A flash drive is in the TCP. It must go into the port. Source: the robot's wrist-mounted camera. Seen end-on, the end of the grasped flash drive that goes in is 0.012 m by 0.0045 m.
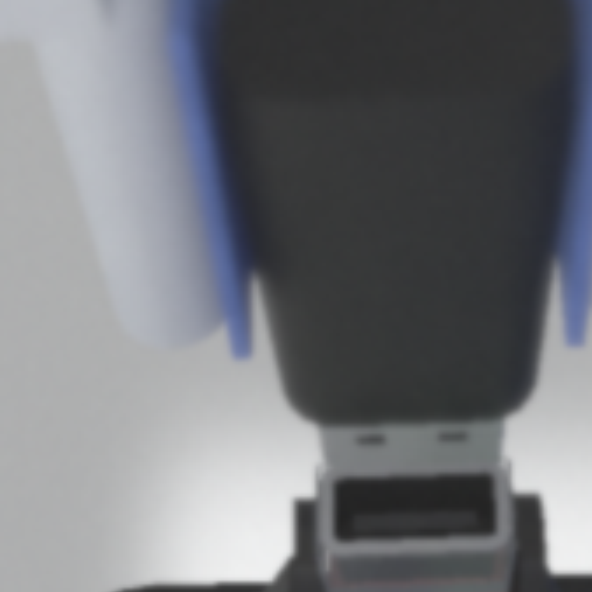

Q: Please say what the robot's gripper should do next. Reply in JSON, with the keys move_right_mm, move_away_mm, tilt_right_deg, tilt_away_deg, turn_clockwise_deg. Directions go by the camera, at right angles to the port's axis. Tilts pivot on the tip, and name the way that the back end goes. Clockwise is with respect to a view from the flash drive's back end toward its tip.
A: {"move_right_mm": 0.0, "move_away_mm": 0.0, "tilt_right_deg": 0, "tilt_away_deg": 0, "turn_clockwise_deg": 0}
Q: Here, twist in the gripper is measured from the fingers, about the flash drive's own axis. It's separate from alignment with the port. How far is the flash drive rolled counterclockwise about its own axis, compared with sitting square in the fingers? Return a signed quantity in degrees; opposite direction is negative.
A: 0
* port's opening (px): (414, 507)
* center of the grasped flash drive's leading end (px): (411, 434)
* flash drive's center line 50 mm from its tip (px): (396, 28)
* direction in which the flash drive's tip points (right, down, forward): [0.02, 0.43, 0.90]
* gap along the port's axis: 16.6 mm
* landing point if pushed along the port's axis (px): (414, 507)
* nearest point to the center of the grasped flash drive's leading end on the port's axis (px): (411, 434)
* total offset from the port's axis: 0.0 mm
